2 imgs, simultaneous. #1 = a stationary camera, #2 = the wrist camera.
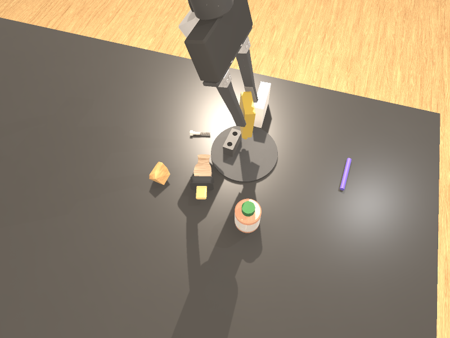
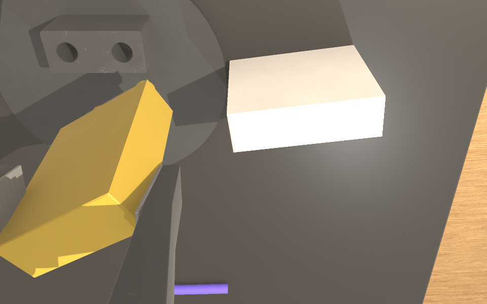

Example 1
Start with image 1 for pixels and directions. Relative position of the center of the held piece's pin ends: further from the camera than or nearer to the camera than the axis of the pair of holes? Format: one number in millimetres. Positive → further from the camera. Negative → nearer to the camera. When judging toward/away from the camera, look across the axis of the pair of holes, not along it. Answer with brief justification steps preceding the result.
Image 1: tip at (244, 132), pair of holes at (232, 138)
Image 2: tip at (123, 100), pair of holes at (94, 52)
Let g be the gap along the axis, d the offset away from image 1's camera, and s the offset to the right in image 1
s ≈ 20.9 mm
In image 1 it looks 11.9 mm out along the axis: 0.57 g + 0.82 d - 0.03 s = 11.9
In image 2 it looks 9.2 mm out along the axis: 0.48 g - 0.8 d + 0.37 s = 9.2
Solving: g = 13.2 mm, d = 6.1 mm
Final answer: 6.1

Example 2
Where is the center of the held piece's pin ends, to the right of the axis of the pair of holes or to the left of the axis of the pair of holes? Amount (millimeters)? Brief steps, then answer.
Tip at (244, 132), pair of holes at (232, 138)
Gap along the axis ≈ 13.1 mm
Pushed straight in, it lands at (243, 136)
Its miss has a component of 11.6 px to the right
Scale that way ≈ 0.55 px/mm
Offset = 11.6 / 0.55 = 21.1 mm
Final answer: right, 21.1 mm

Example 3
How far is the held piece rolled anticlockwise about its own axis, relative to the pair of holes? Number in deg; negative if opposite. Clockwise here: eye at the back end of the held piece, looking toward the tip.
30

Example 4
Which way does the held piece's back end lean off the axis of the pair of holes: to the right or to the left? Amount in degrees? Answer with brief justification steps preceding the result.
Tip at (244, 132)
50 mm back along its center line: (246, 114)
If it were straight, that would be at (245, 114)
The difference has a component of 1.5 px to the right
At about 0.61 px/mm, that's 1.5 / 0.61 = 2.5 mm
Its back end leans asin(2.5 / 50) = 3° that way, so its tip points to the left
Final answer: right, 3 degrees

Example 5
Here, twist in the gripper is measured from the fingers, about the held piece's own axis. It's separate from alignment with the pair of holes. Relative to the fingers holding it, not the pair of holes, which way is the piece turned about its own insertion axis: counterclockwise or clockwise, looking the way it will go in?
Counterclockwise

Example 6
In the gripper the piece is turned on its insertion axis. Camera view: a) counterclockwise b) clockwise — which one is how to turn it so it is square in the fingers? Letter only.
b
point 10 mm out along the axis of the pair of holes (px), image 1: (232, 135)
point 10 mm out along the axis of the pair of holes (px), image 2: (87, 61)
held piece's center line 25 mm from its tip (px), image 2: (110, 133)
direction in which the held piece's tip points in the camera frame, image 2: [-0.02, -0.62, 0.78]
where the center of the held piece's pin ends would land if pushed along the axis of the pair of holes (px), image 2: (130, 87)

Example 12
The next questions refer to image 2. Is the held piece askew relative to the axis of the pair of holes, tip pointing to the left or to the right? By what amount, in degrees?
left, 1 degree

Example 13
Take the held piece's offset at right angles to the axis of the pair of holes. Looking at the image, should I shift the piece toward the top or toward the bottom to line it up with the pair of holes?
Shift it toward the top of the image.
